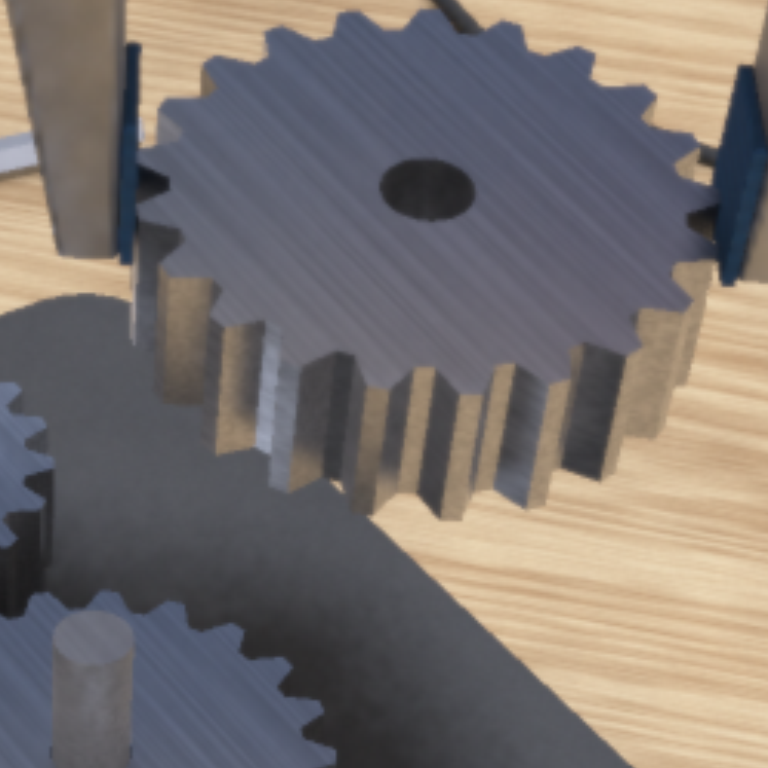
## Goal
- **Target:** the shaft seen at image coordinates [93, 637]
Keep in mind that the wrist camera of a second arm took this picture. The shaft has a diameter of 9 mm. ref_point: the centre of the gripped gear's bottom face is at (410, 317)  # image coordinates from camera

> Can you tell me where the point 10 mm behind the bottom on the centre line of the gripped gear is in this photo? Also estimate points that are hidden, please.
(420, 241)

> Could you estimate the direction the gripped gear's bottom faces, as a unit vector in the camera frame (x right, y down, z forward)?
[-0.03, 0.62, 0.78]

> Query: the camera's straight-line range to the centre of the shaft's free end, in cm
32.6 cm

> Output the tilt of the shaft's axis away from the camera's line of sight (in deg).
48

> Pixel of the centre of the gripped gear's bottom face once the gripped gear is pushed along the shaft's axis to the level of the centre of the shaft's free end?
(373, 638)

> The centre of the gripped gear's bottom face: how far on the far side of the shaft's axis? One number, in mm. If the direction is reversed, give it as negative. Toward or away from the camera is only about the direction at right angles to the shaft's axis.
3

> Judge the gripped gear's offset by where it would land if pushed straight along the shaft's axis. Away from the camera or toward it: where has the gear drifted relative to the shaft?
Away from it

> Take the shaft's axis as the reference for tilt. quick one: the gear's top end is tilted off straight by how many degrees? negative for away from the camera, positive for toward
+6°

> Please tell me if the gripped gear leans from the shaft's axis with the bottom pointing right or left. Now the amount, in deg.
1° left
